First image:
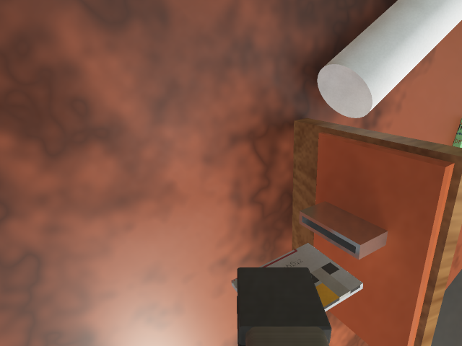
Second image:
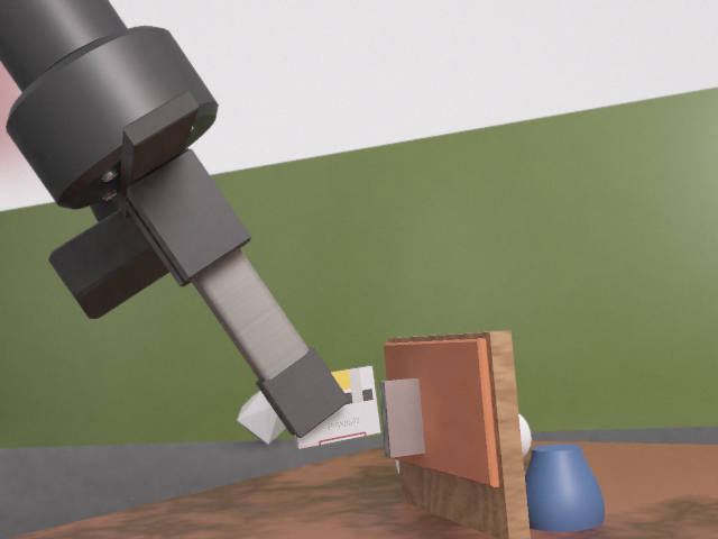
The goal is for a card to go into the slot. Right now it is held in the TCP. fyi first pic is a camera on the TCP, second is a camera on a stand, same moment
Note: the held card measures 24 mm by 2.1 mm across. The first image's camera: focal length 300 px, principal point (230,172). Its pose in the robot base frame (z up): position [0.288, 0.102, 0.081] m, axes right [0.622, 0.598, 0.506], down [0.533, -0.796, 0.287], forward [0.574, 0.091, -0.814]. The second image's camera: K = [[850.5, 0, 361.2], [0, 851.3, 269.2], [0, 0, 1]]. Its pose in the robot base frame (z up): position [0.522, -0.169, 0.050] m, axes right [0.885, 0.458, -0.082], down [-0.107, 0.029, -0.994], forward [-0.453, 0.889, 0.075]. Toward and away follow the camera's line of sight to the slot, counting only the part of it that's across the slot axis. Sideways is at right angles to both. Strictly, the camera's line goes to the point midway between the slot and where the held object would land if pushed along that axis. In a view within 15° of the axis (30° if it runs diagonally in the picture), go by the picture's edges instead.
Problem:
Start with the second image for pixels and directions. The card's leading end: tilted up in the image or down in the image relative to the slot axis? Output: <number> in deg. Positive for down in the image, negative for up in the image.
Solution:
-3

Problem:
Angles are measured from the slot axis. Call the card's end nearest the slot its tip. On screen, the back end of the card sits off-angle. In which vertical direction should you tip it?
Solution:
Up

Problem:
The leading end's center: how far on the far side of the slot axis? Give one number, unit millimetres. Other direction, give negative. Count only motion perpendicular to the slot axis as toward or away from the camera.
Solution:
-6.1

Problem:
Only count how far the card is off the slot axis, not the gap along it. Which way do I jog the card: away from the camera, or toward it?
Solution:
away

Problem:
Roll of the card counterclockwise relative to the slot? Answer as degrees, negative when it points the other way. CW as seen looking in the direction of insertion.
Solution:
0

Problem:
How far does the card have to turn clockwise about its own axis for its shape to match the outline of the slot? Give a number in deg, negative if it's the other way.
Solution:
0

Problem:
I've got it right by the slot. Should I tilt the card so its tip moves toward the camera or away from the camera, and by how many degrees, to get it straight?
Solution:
Tip toward the camera, 5°
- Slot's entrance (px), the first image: (326,233)
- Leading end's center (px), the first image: (333,263)
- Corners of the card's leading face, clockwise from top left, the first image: (308,242), (363,282), (363,288), (308,247)
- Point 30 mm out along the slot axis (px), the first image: (256,264)
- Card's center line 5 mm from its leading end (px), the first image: (321,269)
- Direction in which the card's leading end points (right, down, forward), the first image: [0.88, -0.30, 0.38]
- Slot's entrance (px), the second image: (384,419)
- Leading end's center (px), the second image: (375,399)
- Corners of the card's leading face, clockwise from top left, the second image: (369,365), (372,365), (381,432), (378,432)
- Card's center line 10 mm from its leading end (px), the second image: (350,403)
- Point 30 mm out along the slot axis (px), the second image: (307,428)
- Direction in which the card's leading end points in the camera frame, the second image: [0.89, -0.09, 0.44]
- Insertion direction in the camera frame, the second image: [0.93, -0.05, 0.36]
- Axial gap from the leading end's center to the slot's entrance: 5.1 mm
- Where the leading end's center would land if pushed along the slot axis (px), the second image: (388,397)
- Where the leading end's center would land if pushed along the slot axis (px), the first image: (344,257)
